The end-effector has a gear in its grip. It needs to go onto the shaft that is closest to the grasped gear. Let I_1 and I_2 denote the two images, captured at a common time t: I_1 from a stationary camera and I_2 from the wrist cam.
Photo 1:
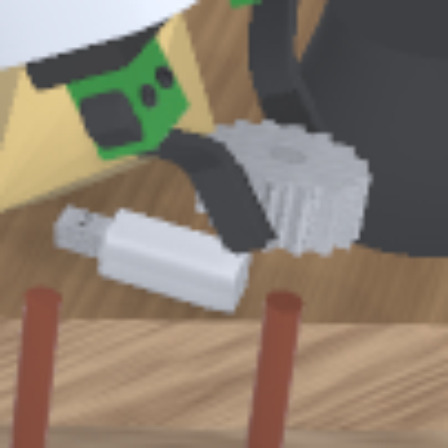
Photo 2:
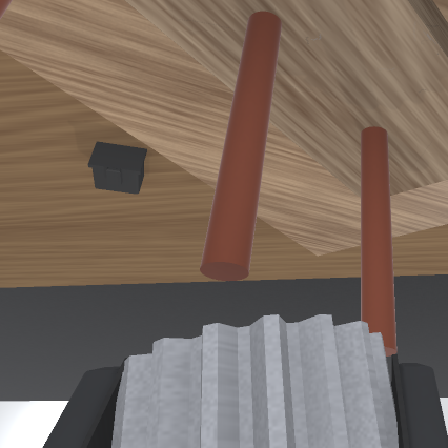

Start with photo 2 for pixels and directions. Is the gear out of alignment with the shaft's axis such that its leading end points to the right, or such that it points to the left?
Left

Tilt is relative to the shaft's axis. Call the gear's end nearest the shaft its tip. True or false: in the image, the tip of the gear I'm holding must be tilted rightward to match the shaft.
True

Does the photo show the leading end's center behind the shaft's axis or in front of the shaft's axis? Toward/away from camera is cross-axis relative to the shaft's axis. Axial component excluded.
In front

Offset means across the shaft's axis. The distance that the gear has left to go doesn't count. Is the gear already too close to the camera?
Yes

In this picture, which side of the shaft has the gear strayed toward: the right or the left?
It has strayed toward the right.

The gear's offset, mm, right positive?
6 mm

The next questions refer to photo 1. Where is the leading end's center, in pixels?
(276, 216)

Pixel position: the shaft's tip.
(284, 301)

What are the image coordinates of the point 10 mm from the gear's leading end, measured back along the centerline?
(285, 169)

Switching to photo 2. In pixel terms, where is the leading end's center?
(256, 361)

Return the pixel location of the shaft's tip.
(224, 271)

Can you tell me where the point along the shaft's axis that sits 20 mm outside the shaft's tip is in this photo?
(198, 433)

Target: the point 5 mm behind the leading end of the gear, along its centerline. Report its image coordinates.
(258, 407)

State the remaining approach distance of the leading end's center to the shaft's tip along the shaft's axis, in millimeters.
13 mm

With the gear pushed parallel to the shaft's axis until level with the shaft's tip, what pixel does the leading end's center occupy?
(268, 256)

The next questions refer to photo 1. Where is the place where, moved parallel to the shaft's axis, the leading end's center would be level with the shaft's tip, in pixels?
(268, 273)

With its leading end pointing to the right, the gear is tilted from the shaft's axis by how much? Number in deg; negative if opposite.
-2

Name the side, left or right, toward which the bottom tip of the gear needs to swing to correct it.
right
